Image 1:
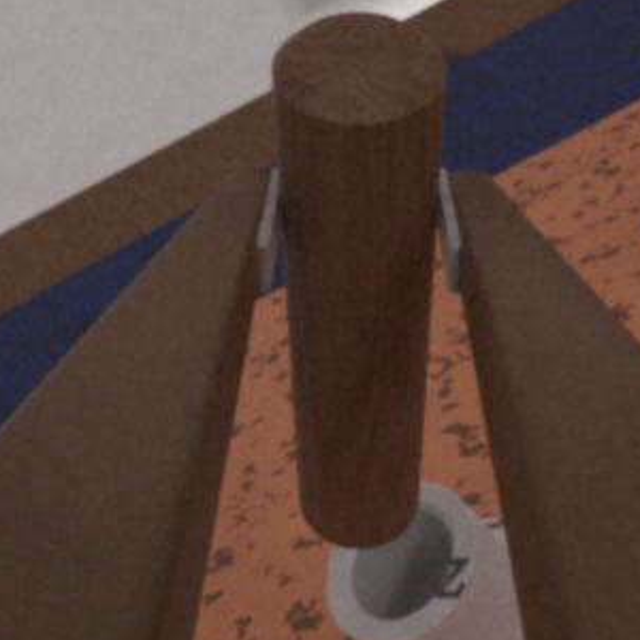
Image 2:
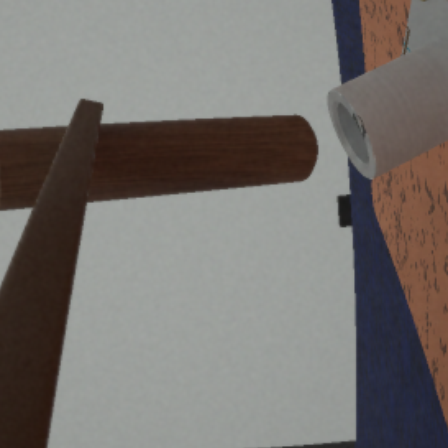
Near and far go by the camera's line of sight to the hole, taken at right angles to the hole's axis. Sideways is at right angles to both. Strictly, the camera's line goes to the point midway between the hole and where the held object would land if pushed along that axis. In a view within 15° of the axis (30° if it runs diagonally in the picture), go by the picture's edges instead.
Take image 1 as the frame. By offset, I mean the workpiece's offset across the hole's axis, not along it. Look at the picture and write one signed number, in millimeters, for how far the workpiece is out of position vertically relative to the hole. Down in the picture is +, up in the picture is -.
-3 mm
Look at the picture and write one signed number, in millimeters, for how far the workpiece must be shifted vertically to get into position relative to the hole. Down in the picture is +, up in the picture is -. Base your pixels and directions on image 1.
+3 mm
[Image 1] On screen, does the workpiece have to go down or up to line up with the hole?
Down
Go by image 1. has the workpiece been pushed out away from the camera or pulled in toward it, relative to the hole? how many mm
pushed out away from the camera, 1 mm
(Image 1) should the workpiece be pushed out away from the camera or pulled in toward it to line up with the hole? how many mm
pulled in toward the camera, 1 mm
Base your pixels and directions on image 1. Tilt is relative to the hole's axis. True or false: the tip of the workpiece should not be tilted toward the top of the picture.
False
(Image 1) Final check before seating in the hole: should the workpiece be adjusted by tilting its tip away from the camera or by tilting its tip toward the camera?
It should be adjusted by tilting its tip 22° toward the camera.
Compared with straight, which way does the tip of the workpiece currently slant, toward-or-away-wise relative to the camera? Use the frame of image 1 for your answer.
Away from the camera
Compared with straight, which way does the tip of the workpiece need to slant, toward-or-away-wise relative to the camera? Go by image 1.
Toward the camera
